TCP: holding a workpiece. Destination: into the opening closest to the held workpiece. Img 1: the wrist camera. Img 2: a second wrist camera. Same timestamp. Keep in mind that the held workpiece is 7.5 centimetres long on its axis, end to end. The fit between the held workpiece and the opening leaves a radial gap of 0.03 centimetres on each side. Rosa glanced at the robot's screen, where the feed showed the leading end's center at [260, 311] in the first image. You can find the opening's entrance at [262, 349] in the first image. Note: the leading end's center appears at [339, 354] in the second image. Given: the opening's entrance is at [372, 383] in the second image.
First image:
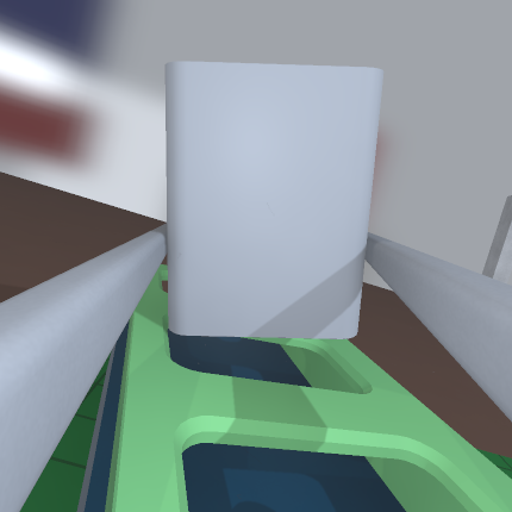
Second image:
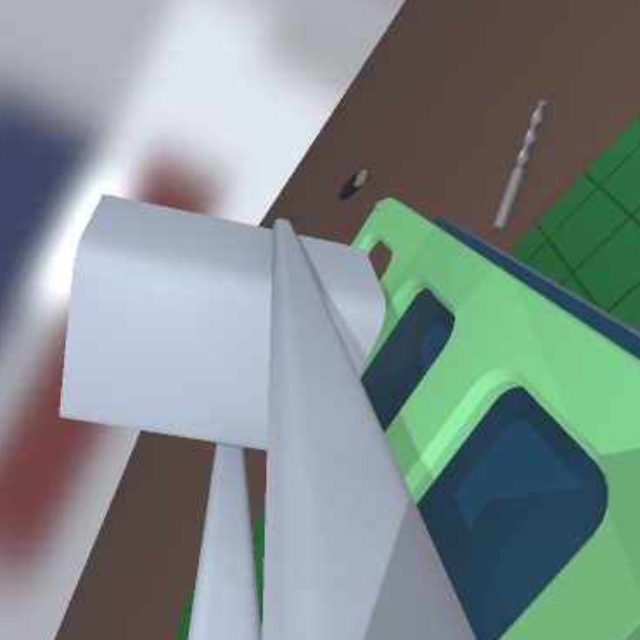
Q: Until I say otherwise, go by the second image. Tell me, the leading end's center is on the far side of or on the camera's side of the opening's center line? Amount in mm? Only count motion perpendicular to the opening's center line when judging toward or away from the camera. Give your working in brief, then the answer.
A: The second image: leading end at [339, 354], opening at [372, 383]
The first image: leading end at [260, 311], opening at [262, 349]
Let g be the gap along the axis, d the offset away from the second image's camera, and s the offset downward in the second image
s ≈ -3.4 mm
In the second image it looks 11.8 mm out along the axis: 0.91 g + 0.41 d = 11.8
In the first image it looks -4.1 mm across the axis (right is positive): -0.68 d - 0.73 s = -4.1
Solving: g = 8.6 mm, d = 9.7 mm
Answer: Far side, 9.7 mm
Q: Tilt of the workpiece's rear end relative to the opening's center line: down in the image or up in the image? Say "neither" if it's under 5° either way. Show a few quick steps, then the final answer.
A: Leading end at [339, 354]
50 mm back along its center line: [172, 322]
If it were straight, that would be at [187, 278]
The difference has a component of 47.2 px down in the image
At about 3.54 px/mm, that's 47.2 / 3.54 = 13.3 mm
Its rear end leans asin(13.3 / 50) = 15° that way, so its leading end points up in the image
Answer: Down
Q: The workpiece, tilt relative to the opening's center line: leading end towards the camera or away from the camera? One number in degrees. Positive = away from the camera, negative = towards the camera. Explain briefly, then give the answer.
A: If it were straight, the workpiece would be seen about 70° from end-on
It's seen about 71° from end-on
Its rear end leans 71 - 70 = 1° away from the camera, so its leading end points towards the camera
Answer: -1
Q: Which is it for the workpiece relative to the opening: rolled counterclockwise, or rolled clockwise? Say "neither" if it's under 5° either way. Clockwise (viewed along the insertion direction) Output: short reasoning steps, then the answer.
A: Across its leading end, its midline runs from [310, 422] to [374, 271]
Matched to the opening, that would run from [313, 437] to [368, 261]
So it's rolled about 13° clockwise
Answer: Clockwise
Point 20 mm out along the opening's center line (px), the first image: [280, 288]
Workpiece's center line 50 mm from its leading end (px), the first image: [267, 162]
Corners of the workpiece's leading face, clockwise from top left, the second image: [361, 240], [390, 309], [317, 468], [304, 384]
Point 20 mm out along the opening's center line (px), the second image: [309, 352]
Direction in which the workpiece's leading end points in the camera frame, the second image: [0.97, 0.19, 0.12]
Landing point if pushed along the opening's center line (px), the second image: [364, 366]
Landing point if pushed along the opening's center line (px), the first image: [254, 335]
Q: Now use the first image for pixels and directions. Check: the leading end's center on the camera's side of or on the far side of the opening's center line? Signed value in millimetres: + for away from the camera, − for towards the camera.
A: 9.5
